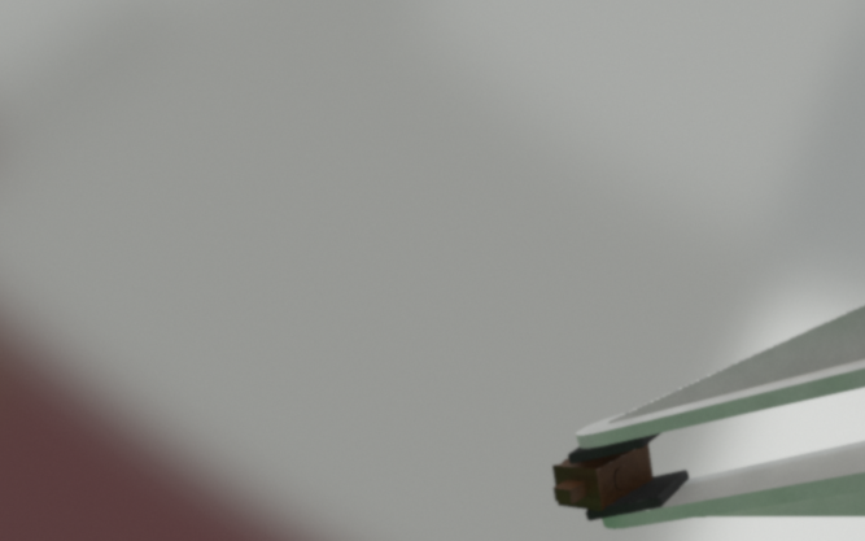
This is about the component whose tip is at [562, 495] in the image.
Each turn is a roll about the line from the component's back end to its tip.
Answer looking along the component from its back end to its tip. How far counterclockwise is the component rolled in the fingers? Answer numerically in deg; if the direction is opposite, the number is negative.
12

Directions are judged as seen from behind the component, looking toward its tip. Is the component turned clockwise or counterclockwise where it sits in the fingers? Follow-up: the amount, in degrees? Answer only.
Counterclockwise, 12 degrees

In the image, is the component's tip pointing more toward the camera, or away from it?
Toward
